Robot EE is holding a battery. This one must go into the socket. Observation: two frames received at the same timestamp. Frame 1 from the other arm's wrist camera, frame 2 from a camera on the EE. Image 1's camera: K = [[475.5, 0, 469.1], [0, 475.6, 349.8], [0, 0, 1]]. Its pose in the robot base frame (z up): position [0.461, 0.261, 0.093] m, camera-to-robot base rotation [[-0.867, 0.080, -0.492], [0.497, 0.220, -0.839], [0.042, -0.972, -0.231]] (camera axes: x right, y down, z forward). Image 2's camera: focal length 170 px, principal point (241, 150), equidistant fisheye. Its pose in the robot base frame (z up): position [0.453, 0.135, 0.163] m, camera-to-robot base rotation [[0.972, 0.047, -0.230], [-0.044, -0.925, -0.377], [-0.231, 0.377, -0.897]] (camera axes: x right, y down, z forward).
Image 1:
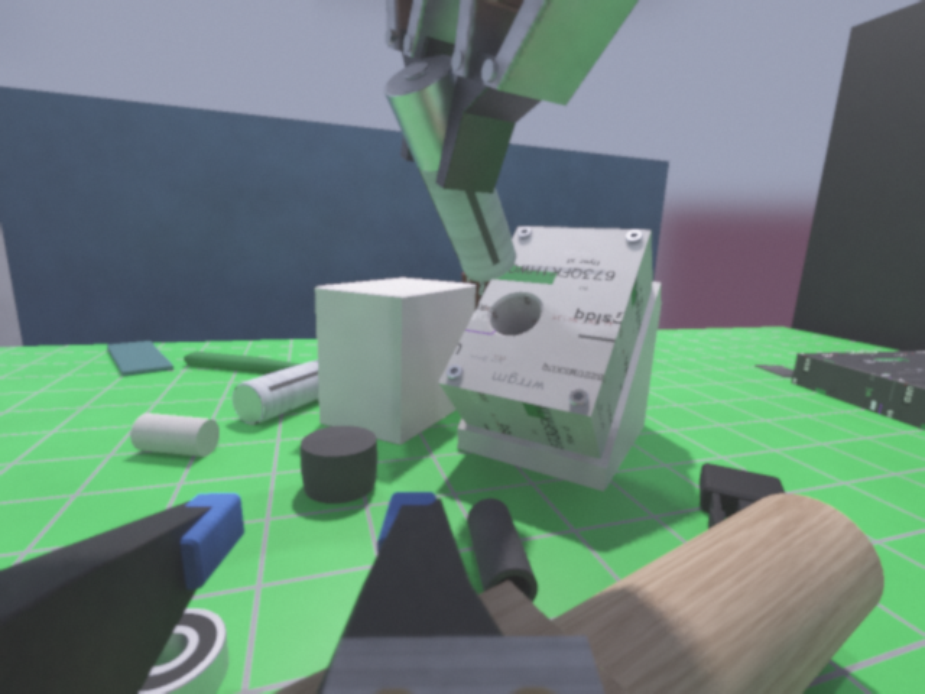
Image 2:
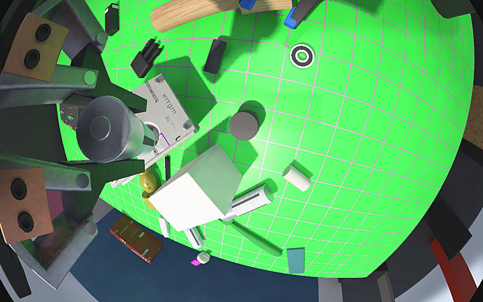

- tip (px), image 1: (490, 262)
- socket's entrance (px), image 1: (514, 313)
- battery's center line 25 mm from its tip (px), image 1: (469, 208)
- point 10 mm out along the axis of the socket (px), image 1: (508, 297)
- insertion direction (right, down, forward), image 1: [0.31, 0.59, 0.75]
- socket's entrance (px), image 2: (146, 135)
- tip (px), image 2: (141, 141)
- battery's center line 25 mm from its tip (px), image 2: (133, 138)
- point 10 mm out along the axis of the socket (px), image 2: (145, 134)
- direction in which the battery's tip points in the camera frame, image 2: [-0.39, 0.00, 0.92]
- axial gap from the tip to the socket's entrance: 25.1 mm
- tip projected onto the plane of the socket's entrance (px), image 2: (146, 143)
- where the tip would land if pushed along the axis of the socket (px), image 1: (506, 305)

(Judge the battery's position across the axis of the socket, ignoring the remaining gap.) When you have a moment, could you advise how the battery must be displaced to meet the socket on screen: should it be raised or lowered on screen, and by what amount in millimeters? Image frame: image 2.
Raised, 6.3 mm

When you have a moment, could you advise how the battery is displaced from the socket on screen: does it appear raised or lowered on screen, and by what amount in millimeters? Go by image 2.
Lowered, 6.3 mm
